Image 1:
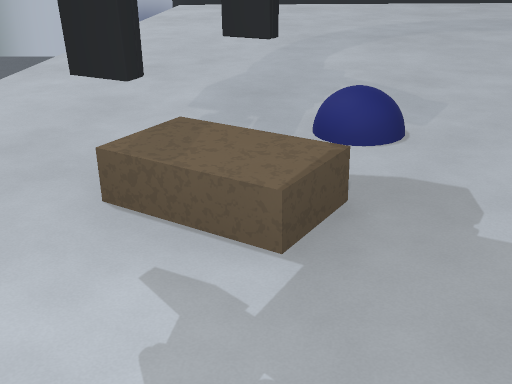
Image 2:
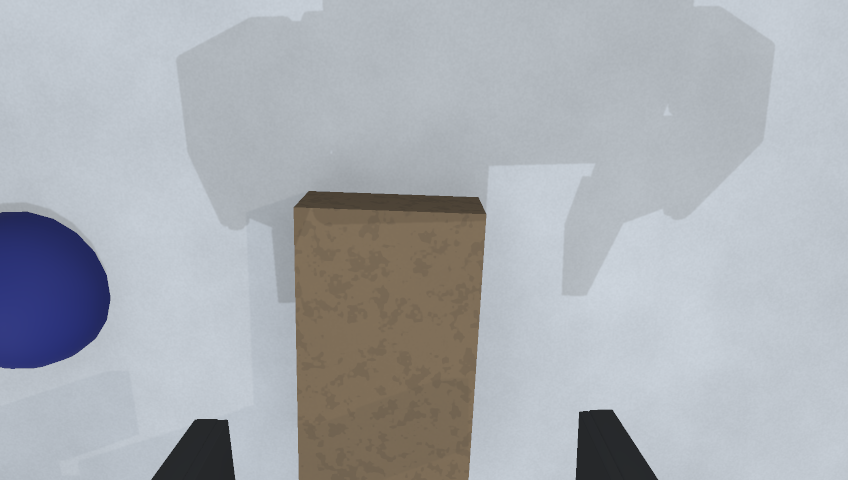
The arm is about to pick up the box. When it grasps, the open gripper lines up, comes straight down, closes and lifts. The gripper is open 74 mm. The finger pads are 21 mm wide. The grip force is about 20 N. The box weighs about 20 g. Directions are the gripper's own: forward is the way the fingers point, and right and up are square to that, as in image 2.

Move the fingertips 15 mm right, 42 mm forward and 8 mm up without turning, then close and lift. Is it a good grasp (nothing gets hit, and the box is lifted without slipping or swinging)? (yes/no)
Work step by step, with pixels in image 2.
Open fingertips: (328, 342) and (592, 336)
Their height above the table: 13 mm
Way in: a finger hits the box at (325, 389).
Answer: no

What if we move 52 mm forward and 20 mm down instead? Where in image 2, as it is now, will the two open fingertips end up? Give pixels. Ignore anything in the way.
(290, 413) and (531, 408)

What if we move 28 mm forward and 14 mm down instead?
(270, 442) and (547, 435)

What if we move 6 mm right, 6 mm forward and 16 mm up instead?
(263, 382) and (602, 374)
